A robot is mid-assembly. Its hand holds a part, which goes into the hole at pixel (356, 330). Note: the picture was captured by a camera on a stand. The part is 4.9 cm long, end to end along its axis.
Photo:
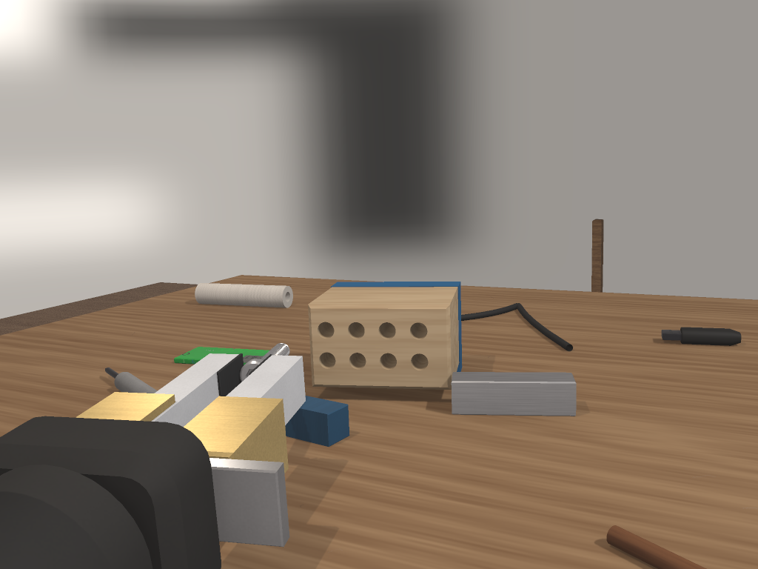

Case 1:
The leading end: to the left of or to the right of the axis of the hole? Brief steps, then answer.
Leading end at (282, 350), hole at (356, 330)
Gap along the axis ≈ 44.9 mm
Pushed straight in, it lands at (307, 329)
Its miss has a component of 48.3 px to the left
Scale that way ≈ 1.81 px/mm
Offset = 48.3 / 1.81 = 26.7 mm
Final answer: Left
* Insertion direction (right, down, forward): [0.18, -0.17, 0.97]
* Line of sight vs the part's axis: 19 degrees
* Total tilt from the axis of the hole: 5 degrees
